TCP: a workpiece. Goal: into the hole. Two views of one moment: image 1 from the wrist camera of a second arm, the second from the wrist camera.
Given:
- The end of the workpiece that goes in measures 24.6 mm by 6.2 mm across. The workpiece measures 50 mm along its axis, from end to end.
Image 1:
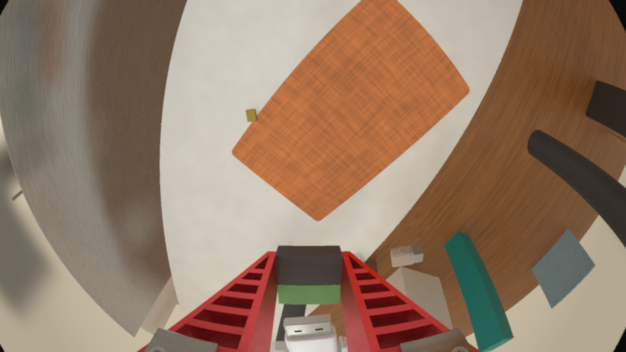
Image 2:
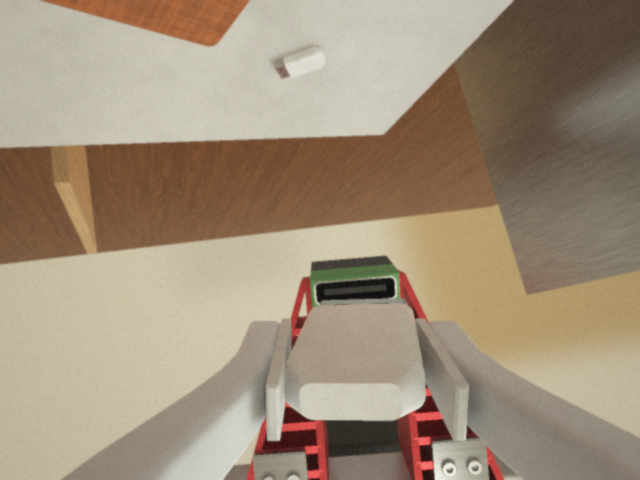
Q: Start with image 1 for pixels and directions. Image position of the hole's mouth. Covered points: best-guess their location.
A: x=308, y=298
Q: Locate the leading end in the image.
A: x=307, y=319
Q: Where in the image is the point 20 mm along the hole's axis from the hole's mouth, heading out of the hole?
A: x=308, y=325
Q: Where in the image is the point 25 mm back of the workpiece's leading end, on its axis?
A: x=313, y=347
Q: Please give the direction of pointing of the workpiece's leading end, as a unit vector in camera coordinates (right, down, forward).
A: [-0.14, -0.98, -0.13]
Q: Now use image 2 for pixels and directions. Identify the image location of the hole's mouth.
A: x=355, y=290
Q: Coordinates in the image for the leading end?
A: x=362, y=309
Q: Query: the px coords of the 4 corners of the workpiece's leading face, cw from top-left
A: x=319, y=300, x=405, y=297, x=406, y=318, x=321, y=320
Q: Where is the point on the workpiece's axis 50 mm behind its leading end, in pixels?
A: x=350, y=401
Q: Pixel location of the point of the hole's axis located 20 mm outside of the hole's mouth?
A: x=361, y=310
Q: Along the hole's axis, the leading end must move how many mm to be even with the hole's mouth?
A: 13 mm
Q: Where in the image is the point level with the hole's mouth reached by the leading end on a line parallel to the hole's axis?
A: x=358, y=296
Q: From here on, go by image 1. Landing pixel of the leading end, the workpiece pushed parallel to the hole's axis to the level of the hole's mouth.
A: x=307, y=301
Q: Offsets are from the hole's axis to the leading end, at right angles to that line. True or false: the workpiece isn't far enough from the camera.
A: True
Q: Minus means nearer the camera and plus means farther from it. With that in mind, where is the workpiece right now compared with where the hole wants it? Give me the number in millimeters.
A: -2 mm
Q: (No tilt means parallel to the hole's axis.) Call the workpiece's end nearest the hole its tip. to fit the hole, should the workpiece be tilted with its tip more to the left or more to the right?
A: right
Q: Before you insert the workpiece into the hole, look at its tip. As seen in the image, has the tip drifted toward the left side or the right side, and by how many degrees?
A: The left side, 8 degrees
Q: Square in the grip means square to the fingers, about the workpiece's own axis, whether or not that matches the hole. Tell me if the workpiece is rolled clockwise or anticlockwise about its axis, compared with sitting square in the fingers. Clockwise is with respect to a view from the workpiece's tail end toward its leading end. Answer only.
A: anticlockwise
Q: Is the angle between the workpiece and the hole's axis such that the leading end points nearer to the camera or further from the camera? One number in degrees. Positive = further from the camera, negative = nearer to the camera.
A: +1
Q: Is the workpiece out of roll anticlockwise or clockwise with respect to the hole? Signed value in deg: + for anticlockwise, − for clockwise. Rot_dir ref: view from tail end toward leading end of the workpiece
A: -1
